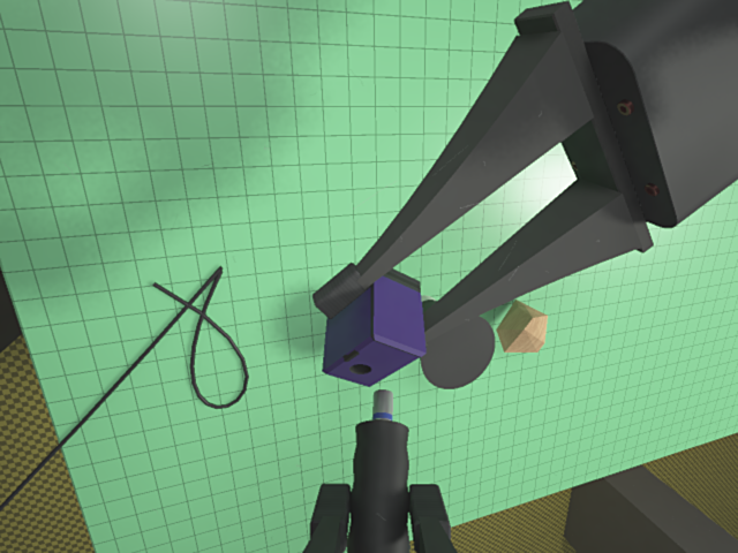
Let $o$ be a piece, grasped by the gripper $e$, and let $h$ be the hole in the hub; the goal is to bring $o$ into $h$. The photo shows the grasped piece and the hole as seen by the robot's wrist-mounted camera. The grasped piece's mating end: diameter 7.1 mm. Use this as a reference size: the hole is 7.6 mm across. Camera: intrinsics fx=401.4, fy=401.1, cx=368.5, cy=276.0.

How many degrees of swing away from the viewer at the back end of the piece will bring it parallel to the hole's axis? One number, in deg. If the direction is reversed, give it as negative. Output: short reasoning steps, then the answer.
Tip at [383, 393]
30 mm back along its center line: [380, 485]
If it were straight, that would be at [384, 485]
The difference has a component of 0.0 px toward the viewer
At about 0.74 px/mm, that's 0.0 / 0.74 = 0.0 mm
Its back end leans asin(0.0 / 30) = 0° that way
Answer: 0
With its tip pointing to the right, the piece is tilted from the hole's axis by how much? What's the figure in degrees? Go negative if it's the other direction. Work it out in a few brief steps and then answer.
Tip at [383, 393]
30 mm back along its center line: [380, 485]
If it were straight, that would be at [384, 485]
The difference has a component of 4.1 px to the left
At about 3.2 px/mm, that's 4.1 / 3.2 = 1.3 mm
Its back end leans asin(1.3 / 30) = 2° that way, so its tip points to the right
Answer: 2
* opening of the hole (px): [360, 369]
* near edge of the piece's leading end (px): [383, 389]
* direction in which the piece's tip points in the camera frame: [0.05, -0.77, 0.63]
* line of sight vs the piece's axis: 67°
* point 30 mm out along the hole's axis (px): [358, 454]
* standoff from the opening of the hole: 9.0 mm
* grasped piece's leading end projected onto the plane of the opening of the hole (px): [383, 370]
